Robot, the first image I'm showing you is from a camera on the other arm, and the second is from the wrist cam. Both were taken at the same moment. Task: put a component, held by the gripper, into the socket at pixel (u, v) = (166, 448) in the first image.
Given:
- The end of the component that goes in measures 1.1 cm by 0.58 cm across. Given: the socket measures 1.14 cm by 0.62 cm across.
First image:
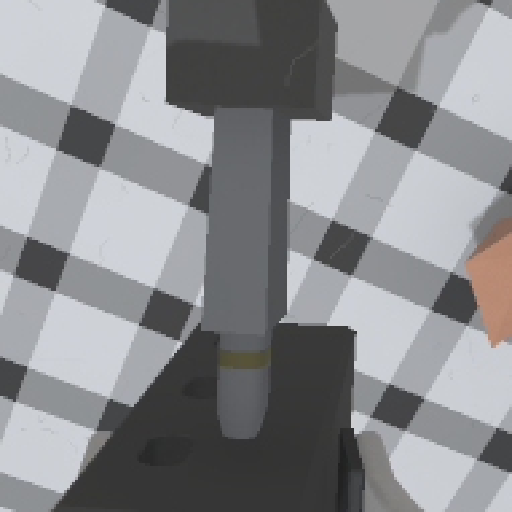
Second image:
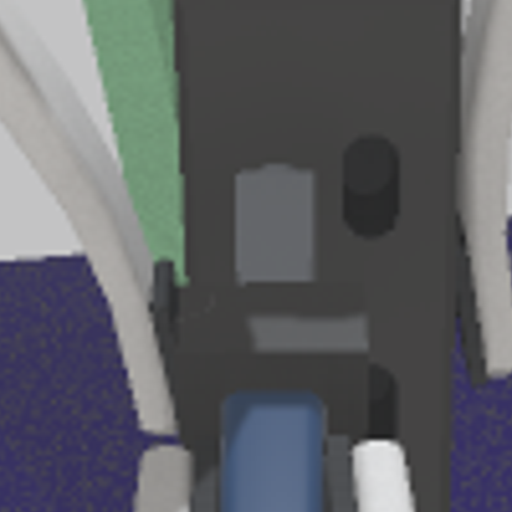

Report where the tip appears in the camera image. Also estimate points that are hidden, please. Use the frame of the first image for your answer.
[241, 431]
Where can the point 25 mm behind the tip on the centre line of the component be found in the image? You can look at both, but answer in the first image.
[250, 230]
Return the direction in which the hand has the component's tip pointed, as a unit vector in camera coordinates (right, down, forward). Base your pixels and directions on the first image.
[-0.04, 0.96, 0.29]
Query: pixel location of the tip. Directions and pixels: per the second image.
[277, 196]
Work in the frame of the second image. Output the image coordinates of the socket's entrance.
[370, 188]
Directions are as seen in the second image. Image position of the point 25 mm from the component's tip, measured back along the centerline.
[276, 318]
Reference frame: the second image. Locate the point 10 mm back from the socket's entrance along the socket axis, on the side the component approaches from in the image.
[375, 221]
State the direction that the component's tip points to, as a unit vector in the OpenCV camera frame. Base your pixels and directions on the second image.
[-0.01, -0.64, 0.77]
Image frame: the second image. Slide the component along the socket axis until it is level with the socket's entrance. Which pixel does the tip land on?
[277, 185]
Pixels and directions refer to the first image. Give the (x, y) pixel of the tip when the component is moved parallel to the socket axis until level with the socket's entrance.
[241, 455]
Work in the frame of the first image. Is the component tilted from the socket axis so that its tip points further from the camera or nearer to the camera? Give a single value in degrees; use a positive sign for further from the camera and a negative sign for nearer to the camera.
-7
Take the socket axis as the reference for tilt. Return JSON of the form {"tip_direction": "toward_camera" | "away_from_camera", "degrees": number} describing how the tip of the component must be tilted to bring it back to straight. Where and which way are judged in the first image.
{"tip_direction": "away_from_camera", "degrees": 7}
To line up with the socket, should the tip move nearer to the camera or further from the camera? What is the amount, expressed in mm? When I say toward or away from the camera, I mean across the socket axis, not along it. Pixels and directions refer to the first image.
2.5 mm further
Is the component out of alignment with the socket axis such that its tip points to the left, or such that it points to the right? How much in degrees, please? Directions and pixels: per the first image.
2° left
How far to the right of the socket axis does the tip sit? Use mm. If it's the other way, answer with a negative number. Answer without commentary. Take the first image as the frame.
9.8
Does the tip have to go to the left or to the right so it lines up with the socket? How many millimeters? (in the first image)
9.8 mm left
